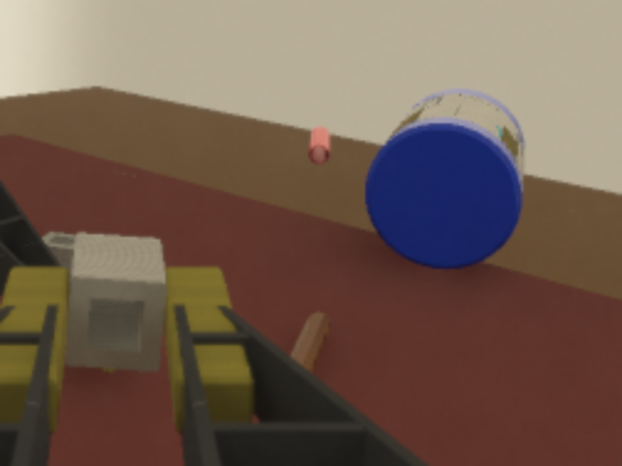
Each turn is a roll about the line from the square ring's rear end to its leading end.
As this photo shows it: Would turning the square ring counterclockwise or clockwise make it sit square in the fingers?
counterclockwise
